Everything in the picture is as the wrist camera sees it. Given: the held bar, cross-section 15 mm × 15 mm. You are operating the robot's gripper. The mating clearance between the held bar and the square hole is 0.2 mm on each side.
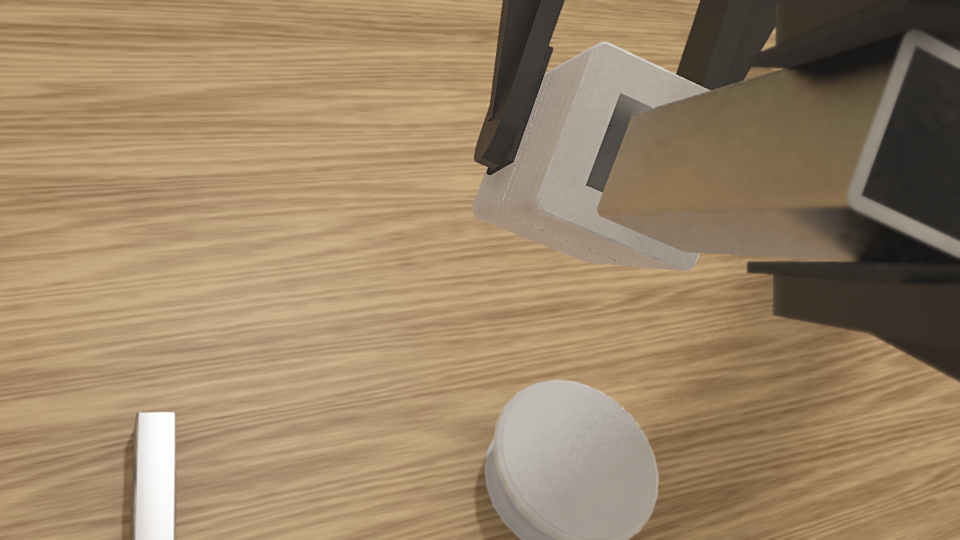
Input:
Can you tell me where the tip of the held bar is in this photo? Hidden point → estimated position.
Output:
(662, 183)
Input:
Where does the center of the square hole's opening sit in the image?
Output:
(646, 158)
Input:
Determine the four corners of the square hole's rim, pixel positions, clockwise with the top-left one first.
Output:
(620, 92), (705, 131), (671, 222), (585, 185)
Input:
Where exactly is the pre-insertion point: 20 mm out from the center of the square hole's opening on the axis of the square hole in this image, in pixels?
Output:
(706, 146)
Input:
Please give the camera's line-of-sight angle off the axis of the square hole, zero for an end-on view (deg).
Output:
24 degrees
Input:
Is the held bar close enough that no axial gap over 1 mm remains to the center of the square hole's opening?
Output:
no
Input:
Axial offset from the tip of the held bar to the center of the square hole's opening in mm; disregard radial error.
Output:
17.7 mm
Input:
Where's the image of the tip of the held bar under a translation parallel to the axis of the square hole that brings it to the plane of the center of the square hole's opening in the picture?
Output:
(614, 189)
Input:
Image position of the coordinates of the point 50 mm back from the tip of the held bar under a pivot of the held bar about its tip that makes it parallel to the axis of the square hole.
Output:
(915, 150)
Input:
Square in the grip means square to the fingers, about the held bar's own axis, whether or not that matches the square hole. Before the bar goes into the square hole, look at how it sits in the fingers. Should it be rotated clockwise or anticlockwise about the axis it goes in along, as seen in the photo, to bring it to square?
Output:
It should be rotated anticlockwise.
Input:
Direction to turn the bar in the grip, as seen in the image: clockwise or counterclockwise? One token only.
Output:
counterclockwise
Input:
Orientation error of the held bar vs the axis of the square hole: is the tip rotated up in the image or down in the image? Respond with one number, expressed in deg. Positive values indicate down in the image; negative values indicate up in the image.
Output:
0
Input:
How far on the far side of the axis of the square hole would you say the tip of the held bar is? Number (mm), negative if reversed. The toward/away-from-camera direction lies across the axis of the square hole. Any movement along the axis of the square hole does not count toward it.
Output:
-6.0
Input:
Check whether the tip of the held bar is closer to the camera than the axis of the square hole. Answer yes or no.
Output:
yes
